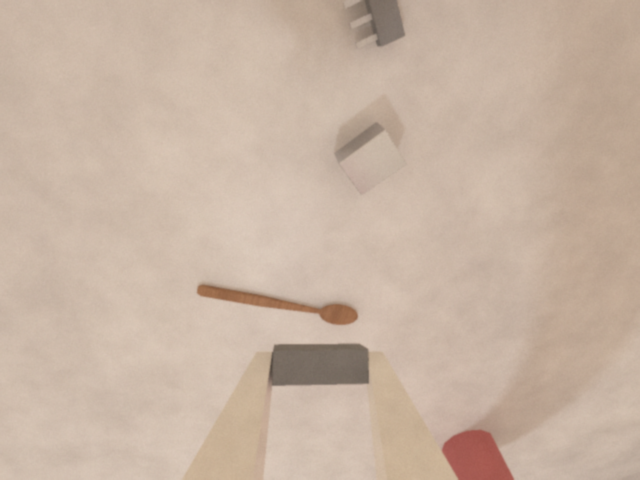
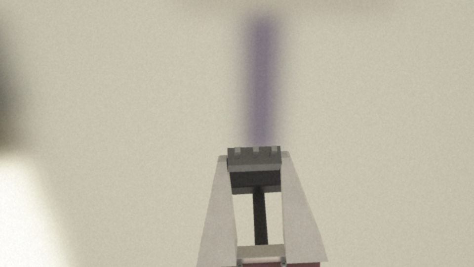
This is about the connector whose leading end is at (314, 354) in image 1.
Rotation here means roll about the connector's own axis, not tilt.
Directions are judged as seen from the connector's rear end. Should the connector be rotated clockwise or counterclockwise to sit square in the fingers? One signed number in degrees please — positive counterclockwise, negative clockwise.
0
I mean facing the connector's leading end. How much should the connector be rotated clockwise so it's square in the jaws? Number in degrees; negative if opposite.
0
